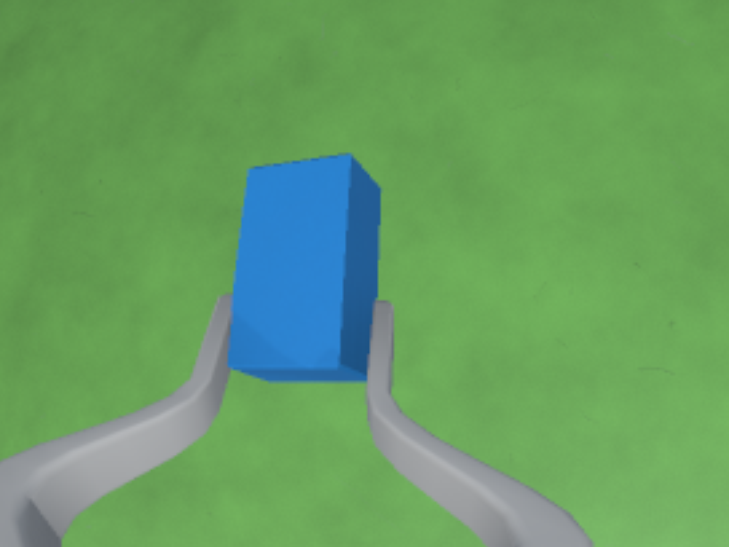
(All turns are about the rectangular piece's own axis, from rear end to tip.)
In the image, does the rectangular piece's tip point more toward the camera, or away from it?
away
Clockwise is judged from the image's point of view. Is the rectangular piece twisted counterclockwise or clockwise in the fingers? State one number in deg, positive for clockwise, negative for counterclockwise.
-19
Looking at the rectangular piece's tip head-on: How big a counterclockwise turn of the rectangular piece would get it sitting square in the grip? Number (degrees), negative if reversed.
19
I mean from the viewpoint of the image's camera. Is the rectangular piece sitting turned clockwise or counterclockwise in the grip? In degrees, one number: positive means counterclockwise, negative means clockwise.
19
